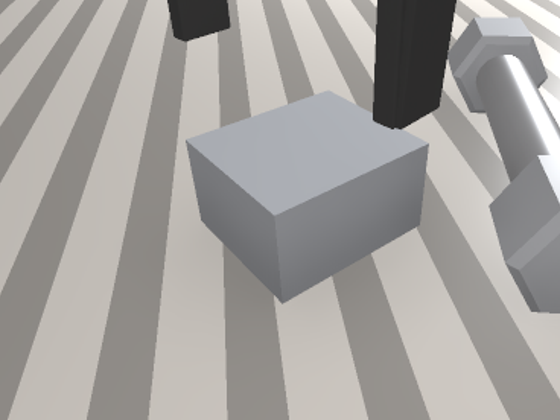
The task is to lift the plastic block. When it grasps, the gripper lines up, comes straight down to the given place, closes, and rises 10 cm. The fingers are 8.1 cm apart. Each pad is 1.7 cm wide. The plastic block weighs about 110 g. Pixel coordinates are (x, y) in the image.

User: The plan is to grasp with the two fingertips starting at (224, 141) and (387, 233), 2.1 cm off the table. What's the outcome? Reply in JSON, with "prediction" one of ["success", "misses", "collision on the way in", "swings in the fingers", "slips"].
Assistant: {"prediction": "success"}
